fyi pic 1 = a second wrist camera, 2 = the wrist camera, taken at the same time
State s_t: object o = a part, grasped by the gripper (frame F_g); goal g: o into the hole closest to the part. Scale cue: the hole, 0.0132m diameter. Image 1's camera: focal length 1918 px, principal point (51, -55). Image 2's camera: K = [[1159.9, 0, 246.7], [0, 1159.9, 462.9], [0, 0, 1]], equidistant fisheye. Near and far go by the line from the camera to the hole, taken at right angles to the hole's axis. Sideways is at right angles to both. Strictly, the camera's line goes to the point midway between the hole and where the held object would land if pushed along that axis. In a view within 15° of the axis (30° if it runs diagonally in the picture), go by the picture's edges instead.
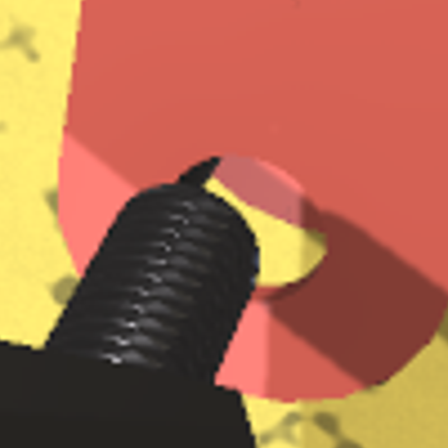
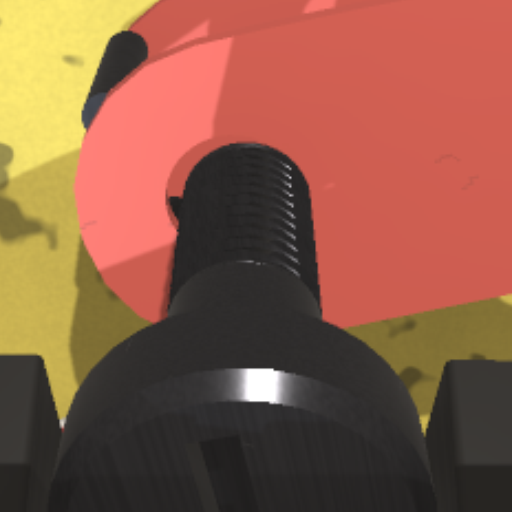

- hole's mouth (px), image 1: (243, 229)
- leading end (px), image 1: (187, 247)
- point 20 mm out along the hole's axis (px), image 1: (167, 369)
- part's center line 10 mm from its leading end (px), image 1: (150, 322)
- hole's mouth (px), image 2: (232, 197)
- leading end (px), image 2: (246, 199)
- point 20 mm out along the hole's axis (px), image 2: (233, 290)
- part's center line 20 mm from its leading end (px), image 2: (244, 309)
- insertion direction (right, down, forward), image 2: [-0.01, -0.58, 0.81]
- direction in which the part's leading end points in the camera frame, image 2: [0.00, -0.61, 0.79]
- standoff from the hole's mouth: 8 mm
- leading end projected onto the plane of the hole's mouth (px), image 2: (245, 169)
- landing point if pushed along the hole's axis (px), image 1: (215, 199)
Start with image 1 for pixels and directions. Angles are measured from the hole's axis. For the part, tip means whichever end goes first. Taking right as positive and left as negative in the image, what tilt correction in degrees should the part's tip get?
2°
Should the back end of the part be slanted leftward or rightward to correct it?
It should be slanted leftward.
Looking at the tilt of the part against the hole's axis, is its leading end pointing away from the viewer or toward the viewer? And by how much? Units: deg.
1 degree toward
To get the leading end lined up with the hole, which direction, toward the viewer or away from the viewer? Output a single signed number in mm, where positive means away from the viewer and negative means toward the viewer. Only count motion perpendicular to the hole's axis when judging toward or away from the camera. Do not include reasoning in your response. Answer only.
1
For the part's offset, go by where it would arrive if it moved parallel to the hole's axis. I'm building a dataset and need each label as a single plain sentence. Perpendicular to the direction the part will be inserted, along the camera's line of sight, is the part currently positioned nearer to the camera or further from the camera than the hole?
It is positioned nearer to the camera.
